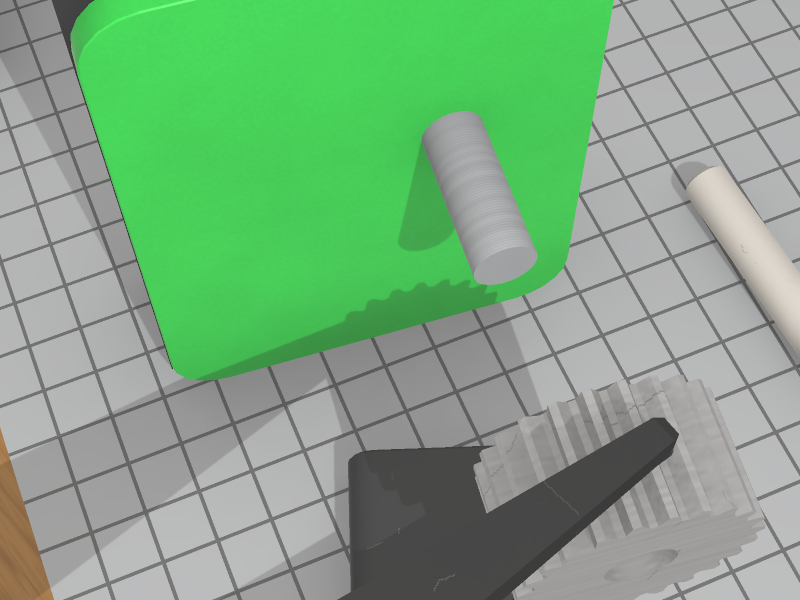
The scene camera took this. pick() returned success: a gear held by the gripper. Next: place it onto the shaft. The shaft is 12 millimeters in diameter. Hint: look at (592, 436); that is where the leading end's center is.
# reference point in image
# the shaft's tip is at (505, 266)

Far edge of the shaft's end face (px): (511, 280)
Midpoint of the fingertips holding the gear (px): (645, 494)
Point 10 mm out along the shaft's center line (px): (524, 313)
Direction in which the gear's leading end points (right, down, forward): [-0.27, -0.85, 0.46]
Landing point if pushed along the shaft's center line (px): (520, 256)
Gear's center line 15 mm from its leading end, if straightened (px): (626, 518)

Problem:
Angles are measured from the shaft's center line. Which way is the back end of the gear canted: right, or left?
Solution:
It's canted left.

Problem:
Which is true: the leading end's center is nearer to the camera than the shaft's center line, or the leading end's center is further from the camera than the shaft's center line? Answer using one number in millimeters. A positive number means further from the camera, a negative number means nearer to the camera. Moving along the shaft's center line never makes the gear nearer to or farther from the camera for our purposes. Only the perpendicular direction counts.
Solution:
-1.2

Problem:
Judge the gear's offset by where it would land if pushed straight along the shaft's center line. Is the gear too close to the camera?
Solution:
Yes.
